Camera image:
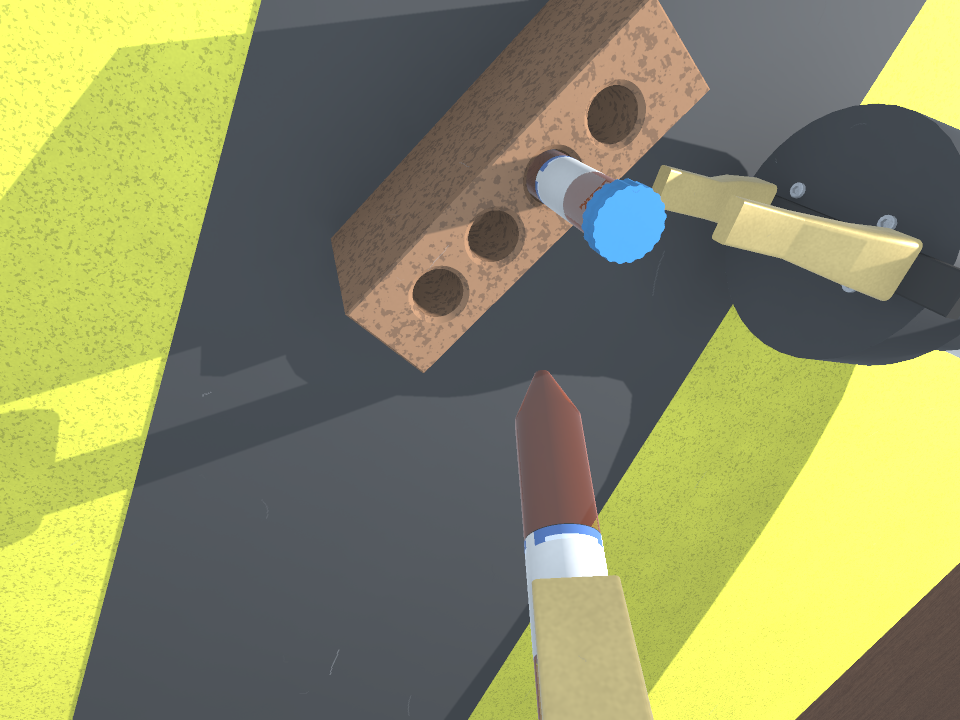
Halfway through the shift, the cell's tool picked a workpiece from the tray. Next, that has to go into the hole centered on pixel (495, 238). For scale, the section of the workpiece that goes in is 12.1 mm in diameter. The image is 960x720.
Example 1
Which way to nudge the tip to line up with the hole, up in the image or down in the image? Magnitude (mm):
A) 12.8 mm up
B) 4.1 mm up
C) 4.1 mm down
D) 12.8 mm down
A

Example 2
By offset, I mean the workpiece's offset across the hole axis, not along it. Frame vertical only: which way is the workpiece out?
Toward the bottom

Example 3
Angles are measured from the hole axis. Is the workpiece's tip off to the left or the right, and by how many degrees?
The right, 13°

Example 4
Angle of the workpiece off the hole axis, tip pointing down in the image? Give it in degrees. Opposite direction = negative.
-19

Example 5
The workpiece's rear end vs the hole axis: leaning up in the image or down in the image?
down

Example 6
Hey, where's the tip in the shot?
[542, 374]

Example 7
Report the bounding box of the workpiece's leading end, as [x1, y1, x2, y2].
[534, 369, 549, 379]

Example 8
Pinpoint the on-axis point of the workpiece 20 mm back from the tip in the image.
[553, 464]

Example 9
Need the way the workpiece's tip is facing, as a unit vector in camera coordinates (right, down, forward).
[-0.03, -0.75, 0.66]

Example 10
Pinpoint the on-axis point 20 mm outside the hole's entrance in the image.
[521, 266]

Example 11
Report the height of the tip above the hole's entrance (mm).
44.1

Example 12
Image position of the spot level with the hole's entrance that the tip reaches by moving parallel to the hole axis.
[480, 288]

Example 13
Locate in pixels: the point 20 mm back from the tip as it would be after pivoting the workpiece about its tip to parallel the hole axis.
[584, 435]
